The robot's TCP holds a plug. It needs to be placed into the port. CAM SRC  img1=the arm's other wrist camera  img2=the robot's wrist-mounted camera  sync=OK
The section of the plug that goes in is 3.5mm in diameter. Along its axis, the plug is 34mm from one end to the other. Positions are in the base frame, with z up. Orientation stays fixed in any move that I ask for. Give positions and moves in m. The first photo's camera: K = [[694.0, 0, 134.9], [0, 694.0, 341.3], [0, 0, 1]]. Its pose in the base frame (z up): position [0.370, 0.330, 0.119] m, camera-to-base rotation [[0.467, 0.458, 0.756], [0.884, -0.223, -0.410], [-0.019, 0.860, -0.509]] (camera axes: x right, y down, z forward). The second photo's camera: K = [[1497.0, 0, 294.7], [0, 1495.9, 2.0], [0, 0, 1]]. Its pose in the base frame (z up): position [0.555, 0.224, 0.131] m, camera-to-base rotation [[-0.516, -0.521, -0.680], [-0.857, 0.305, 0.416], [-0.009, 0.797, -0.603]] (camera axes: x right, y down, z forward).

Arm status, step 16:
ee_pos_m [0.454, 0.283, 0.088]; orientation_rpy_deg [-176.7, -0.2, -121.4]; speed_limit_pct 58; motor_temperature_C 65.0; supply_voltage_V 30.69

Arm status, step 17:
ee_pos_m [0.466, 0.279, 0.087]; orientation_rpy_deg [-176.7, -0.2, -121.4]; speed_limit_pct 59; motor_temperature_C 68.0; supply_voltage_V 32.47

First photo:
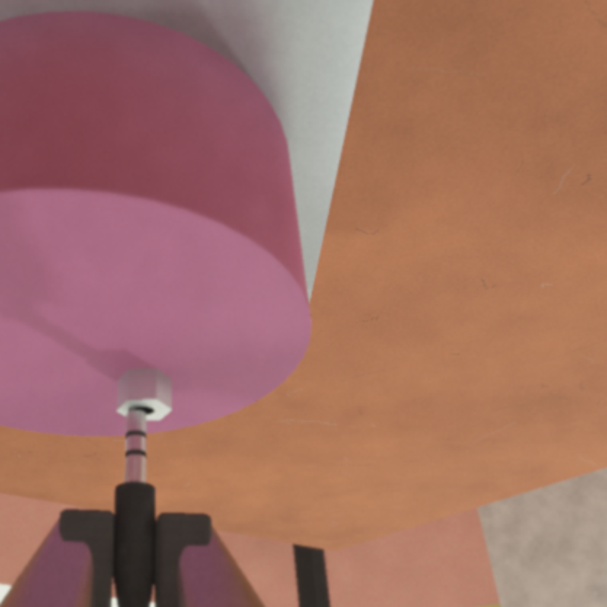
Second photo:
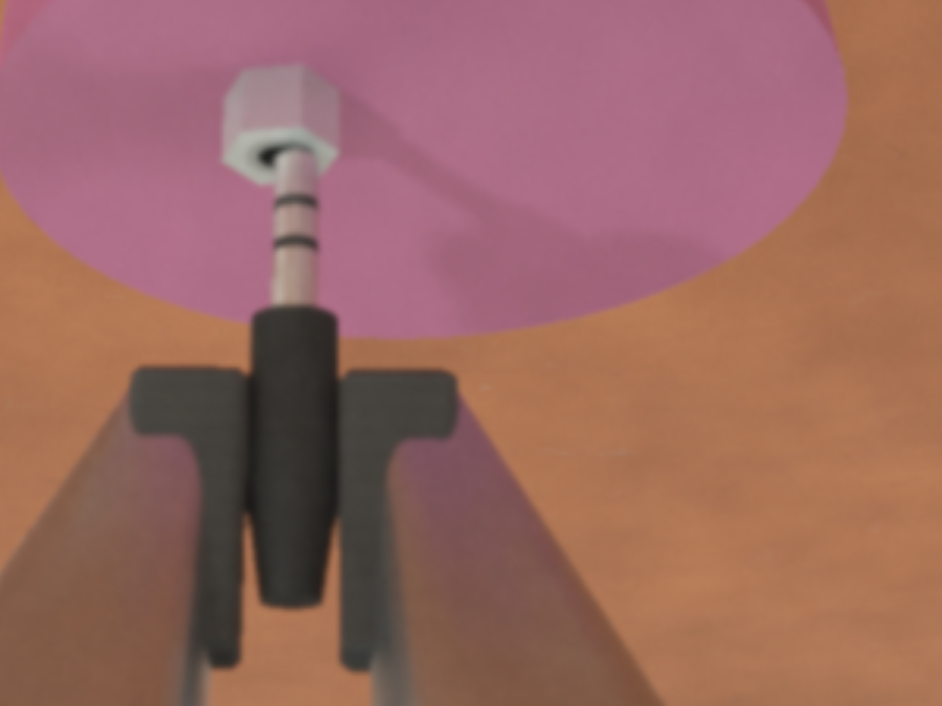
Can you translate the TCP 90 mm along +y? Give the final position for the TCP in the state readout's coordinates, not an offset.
[0.466, 0.369, 0.087]
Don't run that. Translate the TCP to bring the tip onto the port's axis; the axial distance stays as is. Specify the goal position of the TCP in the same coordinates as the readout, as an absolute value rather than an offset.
[0.466, 0.280, 0.087]
